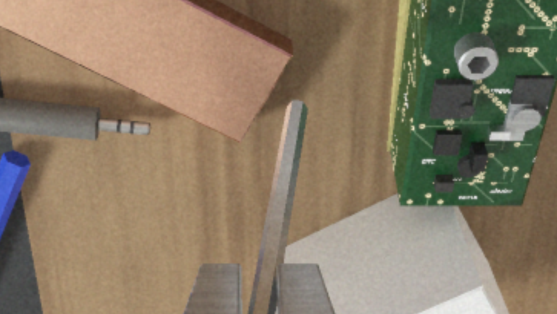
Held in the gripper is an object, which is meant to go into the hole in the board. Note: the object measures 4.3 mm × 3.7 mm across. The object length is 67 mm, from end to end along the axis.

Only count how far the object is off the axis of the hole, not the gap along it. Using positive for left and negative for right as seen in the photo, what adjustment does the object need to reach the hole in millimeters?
-38 mm

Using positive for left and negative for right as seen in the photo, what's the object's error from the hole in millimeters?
+38 mm

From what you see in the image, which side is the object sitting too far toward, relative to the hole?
The left

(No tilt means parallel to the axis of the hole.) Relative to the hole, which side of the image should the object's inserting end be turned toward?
Left

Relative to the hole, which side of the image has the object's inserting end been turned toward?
Right

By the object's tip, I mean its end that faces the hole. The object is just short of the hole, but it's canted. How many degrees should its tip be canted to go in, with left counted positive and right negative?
+8°
